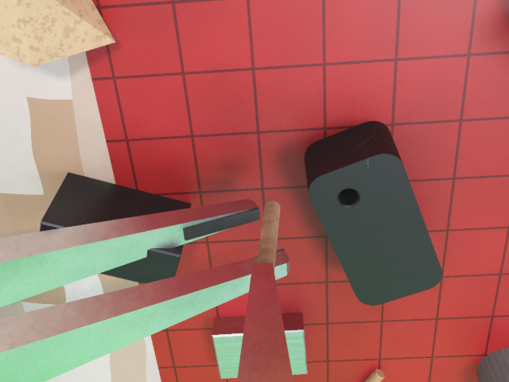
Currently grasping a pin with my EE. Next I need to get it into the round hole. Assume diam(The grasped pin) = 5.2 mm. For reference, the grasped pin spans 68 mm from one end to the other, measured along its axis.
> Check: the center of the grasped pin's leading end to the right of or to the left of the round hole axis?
Left
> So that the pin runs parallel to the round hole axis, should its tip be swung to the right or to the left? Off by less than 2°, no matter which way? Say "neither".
Left
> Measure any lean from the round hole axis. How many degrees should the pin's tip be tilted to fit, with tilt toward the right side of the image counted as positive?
-4°
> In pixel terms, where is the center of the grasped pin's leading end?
(272, 206)
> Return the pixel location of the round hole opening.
(348, 198)
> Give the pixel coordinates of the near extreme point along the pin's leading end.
(271, 200)
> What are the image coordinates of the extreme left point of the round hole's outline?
(338, 199)
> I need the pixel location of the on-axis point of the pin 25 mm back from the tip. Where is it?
(267, 253)
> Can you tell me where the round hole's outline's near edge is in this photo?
(347, 189)
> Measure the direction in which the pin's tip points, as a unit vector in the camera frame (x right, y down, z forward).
[0.09, -0.53, 0.84]
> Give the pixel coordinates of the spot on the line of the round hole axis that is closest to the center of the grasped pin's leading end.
(349, 202)
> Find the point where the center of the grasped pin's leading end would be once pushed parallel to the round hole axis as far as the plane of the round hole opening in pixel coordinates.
(272, 202)
